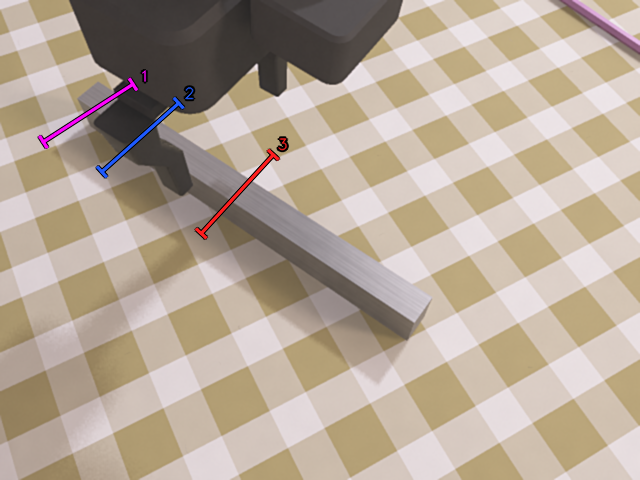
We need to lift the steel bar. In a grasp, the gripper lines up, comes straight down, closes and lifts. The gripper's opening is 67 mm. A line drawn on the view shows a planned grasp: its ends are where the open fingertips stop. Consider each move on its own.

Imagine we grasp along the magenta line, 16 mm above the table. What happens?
It swings in the fingers, since they grip too far from its center of mass.

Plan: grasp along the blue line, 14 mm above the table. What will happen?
It swings in the fingers, since they grip too far from its center of mass.
